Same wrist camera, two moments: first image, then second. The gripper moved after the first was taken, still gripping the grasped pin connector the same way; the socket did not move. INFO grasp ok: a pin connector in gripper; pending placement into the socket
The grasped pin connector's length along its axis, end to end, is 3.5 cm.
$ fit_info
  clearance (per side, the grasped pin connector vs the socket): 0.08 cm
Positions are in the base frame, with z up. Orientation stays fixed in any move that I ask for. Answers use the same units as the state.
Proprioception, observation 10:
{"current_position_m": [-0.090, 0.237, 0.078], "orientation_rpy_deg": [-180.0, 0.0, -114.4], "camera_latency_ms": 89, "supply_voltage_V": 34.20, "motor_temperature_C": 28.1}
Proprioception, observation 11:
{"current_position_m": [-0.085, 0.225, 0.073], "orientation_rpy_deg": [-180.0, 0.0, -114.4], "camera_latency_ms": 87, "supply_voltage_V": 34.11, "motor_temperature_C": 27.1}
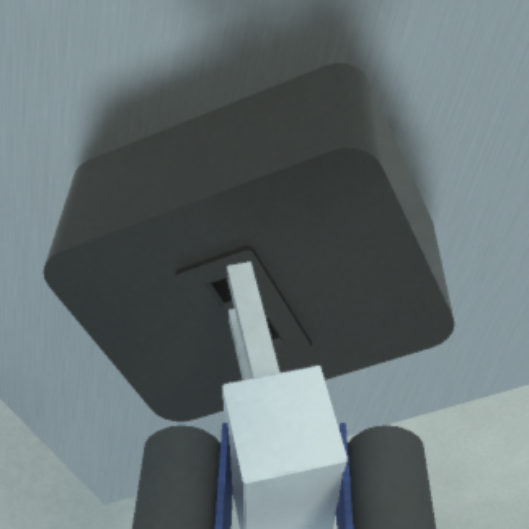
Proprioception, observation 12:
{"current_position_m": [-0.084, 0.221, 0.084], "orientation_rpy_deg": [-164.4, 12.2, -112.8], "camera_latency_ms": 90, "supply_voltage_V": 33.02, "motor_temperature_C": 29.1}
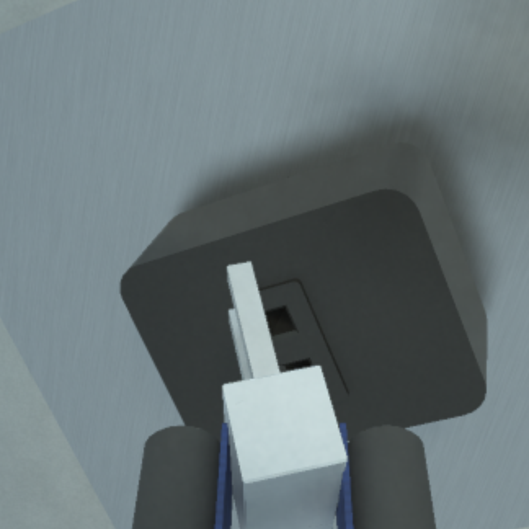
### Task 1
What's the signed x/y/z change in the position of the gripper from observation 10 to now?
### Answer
[0.006, -0.016, 0.006]
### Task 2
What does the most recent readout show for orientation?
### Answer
[-164.4, 12.2, -112.8]
